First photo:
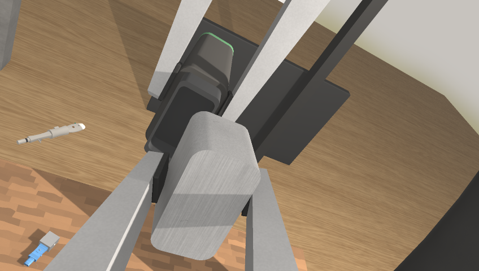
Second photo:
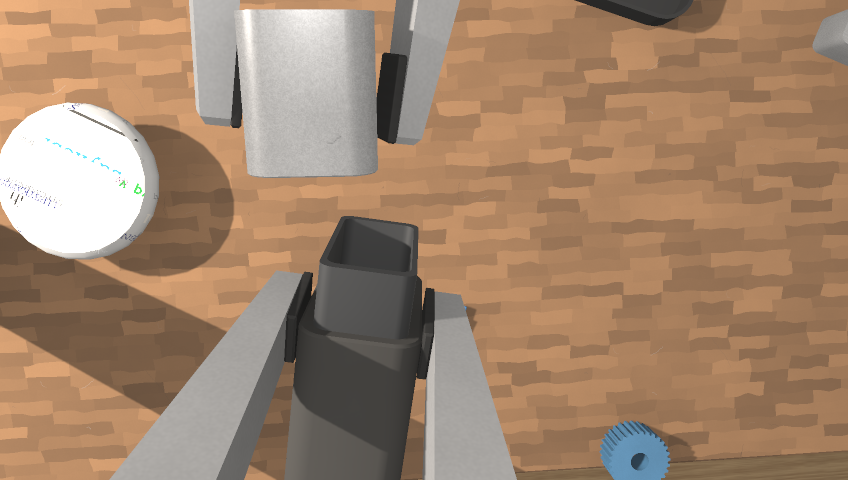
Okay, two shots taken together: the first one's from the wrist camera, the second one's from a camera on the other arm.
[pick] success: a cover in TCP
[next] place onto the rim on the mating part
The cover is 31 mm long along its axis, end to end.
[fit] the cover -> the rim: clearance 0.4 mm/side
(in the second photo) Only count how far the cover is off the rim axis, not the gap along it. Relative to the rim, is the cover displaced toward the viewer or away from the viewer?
Away from the viewer
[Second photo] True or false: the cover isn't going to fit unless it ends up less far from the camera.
True
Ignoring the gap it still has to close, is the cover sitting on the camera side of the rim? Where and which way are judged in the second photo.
No
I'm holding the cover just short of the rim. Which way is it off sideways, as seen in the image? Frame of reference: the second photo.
Left.
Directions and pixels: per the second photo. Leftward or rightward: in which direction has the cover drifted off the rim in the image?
Leftward
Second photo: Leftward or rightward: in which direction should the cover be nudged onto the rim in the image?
Rightward
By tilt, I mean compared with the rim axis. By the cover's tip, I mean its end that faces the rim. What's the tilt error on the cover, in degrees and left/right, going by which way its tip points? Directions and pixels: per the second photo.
8° right
